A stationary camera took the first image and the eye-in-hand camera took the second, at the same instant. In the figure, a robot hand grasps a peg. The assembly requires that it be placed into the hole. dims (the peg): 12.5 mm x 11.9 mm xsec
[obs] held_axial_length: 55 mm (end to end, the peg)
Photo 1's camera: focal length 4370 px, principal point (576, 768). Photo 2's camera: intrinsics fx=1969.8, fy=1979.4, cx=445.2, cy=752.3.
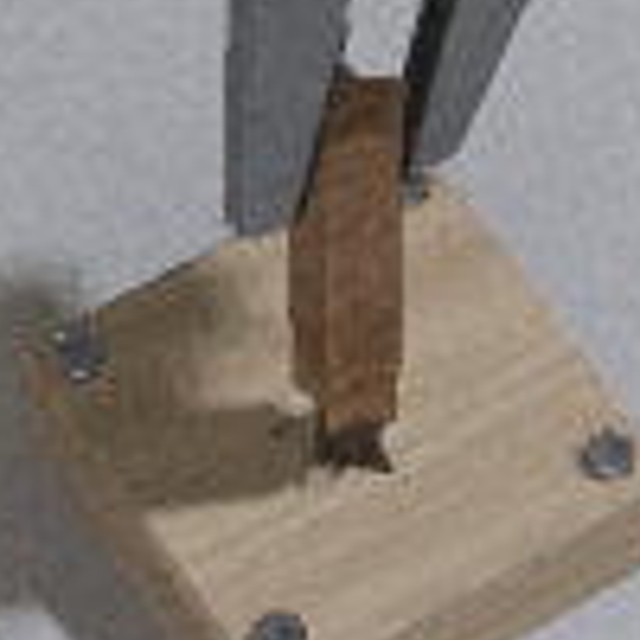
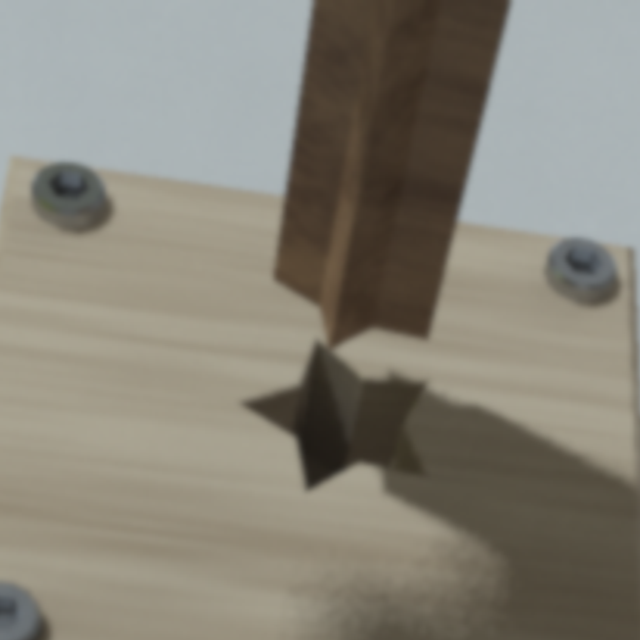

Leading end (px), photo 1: (351, 390)
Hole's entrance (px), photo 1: (338, 433)
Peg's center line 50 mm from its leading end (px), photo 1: (349, 131)
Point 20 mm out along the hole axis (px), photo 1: (336, 338)
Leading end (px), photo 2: (359, 294)
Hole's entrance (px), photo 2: (344, 416)
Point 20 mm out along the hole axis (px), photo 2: (381, 233)
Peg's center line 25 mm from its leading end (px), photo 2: (413, 22)
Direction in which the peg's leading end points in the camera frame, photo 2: [-0.18, 0.50, 0.85]
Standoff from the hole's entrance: 11.6 mm
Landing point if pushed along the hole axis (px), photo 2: (339, 395)
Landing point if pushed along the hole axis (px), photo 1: (352, 444)
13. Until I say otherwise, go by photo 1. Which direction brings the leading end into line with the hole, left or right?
Left
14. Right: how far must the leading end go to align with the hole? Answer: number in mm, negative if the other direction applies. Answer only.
-1.5
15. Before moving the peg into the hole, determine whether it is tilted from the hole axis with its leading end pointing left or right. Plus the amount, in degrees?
0°
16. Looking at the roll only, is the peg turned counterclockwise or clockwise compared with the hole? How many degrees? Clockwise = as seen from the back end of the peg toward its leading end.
0°
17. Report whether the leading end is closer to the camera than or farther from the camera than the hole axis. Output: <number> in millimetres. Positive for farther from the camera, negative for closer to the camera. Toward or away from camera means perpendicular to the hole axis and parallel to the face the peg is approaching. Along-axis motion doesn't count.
-1.5
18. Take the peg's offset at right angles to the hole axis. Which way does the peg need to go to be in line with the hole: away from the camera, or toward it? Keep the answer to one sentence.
It needs to go away from the camera.
